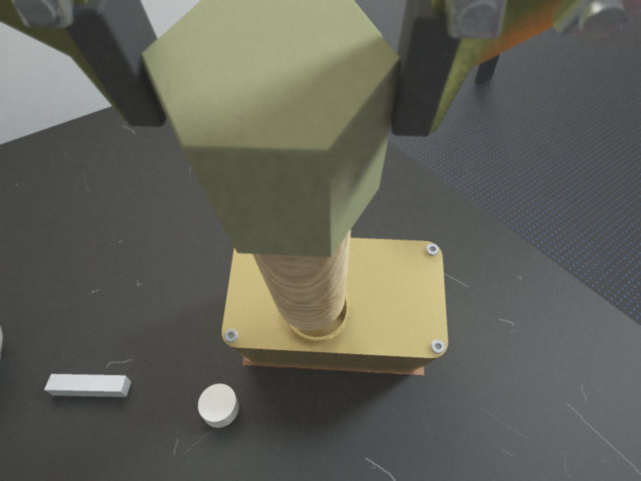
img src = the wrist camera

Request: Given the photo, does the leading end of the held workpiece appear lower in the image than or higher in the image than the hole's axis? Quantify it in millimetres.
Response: 4 mm lower
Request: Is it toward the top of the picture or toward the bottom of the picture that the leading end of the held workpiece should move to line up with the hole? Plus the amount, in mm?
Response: 4 mm up
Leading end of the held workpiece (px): (310, 295)
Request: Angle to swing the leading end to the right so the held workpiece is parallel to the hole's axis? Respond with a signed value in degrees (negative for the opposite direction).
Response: 0
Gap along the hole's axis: 36 mm
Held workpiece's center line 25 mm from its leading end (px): (306, 275)
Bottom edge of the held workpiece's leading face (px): (309, 330)
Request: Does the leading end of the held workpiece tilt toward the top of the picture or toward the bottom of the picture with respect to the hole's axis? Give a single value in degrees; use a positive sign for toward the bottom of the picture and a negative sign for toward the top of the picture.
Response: 1
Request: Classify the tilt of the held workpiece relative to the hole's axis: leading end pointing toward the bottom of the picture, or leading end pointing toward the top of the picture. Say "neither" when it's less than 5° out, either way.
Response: neither
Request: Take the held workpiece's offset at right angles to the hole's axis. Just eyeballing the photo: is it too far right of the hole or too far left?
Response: It's too far left.
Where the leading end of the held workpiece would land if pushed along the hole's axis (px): (313, 315)
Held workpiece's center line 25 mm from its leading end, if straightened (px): (307, 276)
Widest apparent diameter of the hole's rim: 60 px
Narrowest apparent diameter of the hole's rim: 58 px
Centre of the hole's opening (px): (316, 307)
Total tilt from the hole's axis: 1°
